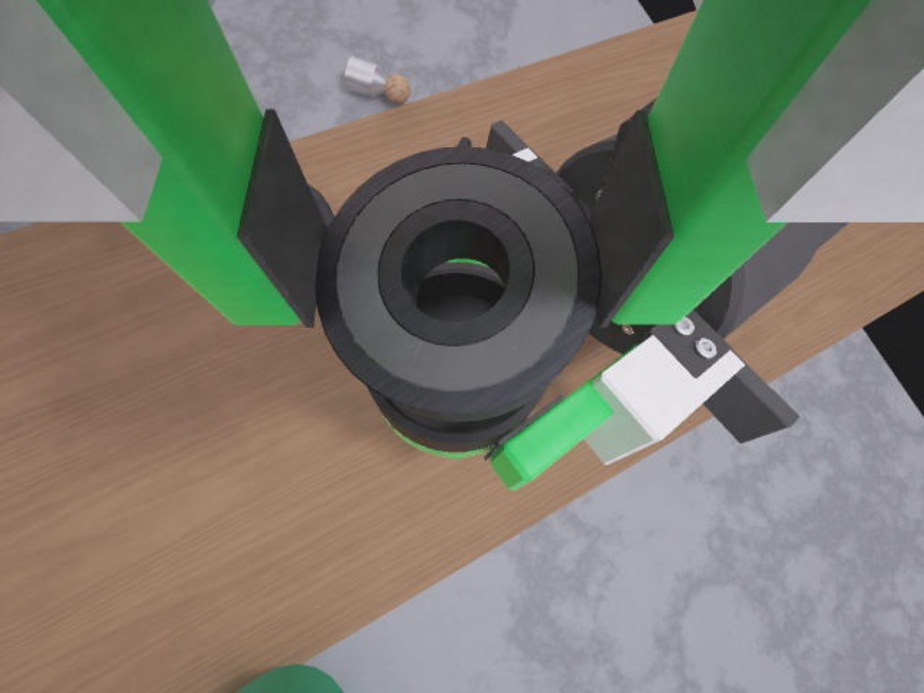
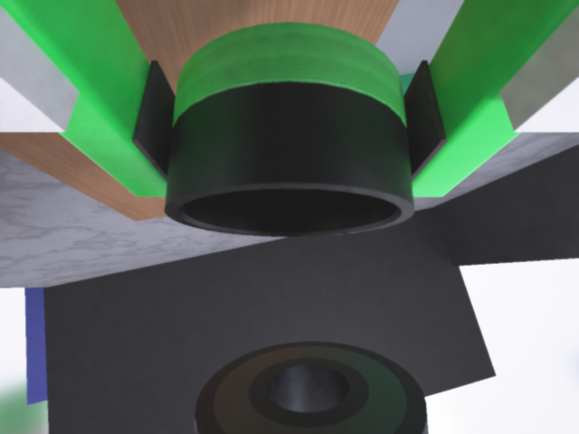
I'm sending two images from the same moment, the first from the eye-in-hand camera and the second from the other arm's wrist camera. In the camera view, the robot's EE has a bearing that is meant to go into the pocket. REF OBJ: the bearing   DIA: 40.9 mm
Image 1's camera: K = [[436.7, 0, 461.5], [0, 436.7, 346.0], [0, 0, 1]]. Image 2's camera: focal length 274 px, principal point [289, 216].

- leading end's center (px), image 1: [461, 300]
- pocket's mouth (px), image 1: [457, 345]
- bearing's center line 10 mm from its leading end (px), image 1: [456, 278]
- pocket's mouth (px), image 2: [289, 221]
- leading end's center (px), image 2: [308, 385]
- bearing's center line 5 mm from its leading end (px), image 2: [309, 412]
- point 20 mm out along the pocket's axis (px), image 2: [289, 324]
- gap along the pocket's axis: 31 mm
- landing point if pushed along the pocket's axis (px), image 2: [305, 223]
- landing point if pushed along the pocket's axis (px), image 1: [457, 362]
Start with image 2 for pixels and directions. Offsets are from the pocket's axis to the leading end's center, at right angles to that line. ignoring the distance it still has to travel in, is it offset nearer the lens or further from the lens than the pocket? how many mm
further from the lens, 3 mm
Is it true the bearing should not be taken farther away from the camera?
Yes
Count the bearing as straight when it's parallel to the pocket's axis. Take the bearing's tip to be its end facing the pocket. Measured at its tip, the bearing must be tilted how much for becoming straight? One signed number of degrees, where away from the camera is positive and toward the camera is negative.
+9.5°
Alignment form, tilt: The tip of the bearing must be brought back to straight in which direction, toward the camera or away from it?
The tip must be brought back 9.5° away from the camera.
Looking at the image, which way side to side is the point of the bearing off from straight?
Left
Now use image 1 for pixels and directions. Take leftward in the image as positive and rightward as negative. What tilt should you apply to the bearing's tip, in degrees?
5.3°
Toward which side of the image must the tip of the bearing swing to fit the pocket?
Left
